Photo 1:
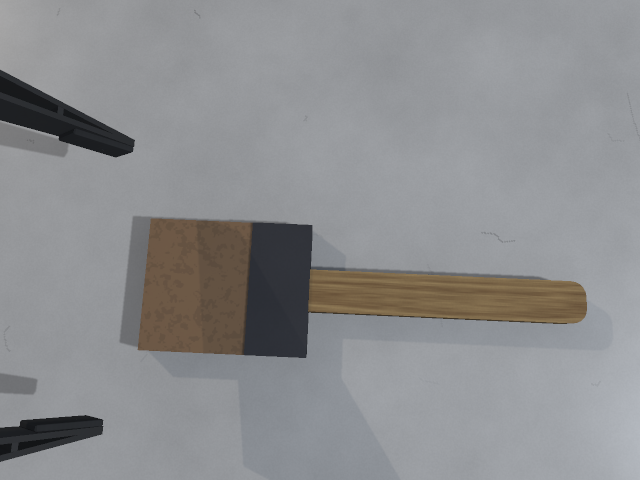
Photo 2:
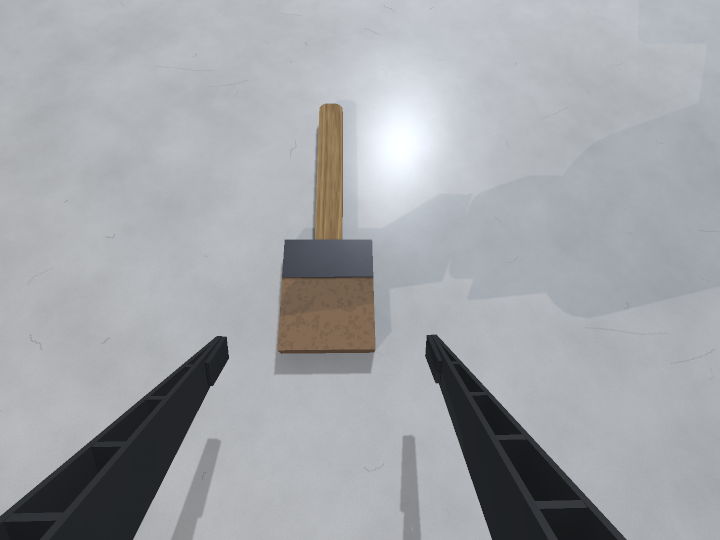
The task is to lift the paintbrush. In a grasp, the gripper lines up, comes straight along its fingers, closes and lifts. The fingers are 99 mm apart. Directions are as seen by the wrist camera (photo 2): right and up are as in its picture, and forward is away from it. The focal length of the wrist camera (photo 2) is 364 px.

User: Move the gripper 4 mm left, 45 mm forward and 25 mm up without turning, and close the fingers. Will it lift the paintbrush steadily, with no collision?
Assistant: Yes.

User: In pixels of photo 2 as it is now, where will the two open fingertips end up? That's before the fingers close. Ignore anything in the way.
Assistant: (247, 291) and (406, 290)
